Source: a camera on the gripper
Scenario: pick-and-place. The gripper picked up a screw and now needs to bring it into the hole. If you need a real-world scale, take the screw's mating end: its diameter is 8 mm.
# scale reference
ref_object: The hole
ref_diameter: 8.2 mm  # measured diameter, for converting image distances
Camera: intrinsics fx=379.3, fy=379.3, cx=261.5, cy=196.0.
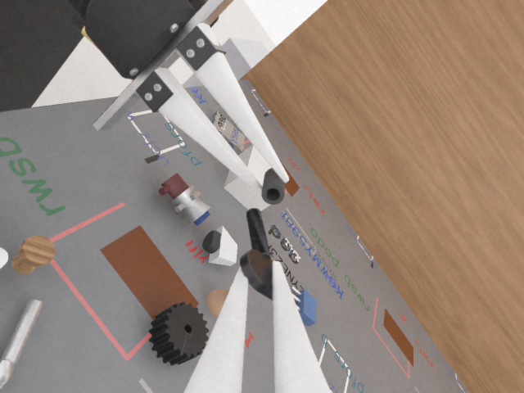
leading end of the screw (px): (253, 213)
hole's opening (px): (272, 194)
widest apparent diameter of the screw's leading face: 15 px
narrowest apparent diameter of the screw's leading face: 11 px
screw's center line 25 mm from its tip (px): (260, 247)
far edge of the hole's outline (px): (272, 200)
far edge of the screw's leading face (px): (252, 218)
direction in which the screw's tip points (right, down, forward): [-0.15, -0.61, 0.78]
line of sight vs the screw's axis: 41 deg
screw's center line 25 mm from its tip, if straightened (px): (248, 238)
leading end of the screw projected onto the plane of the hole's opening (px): (257, 192)

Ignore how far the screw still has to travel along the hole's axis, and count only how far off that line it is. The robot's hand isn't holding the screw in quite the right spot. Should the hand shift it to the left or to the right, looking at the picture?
It should shift it to the right.

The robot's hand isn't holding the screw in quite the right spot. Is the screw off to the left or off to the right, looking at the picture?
It's off to the left.

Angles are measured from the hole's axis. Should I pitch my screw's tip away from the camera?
Yes.

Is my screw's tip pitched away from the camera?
No.
